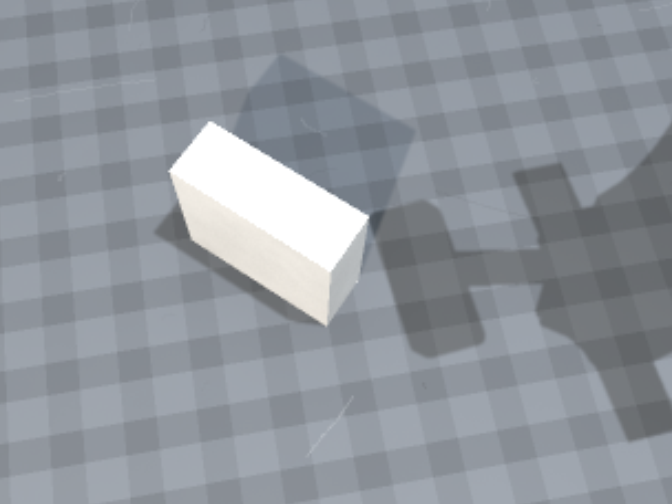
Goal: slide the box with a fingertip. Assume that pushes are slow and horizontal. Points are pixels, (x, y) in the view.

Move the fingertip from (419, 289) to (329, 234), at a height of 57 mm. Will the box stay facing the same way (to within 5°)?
Yes.
